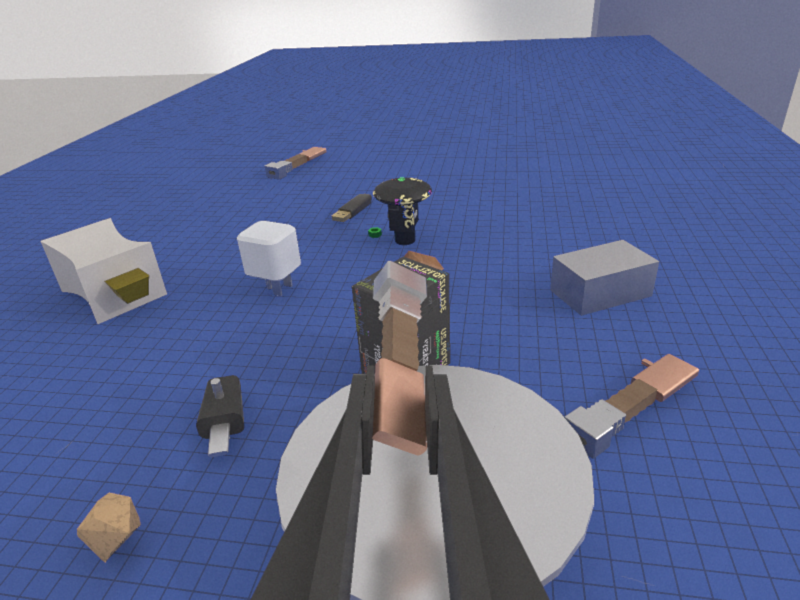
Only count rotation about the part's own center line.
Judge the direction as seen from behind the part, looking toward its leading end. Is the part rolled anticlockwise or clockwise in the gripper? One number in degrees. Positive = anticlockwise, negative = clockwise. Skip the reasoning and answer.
-31

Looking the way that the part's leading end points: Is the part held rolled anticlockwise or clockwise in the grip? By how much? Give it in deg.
31° clockwise
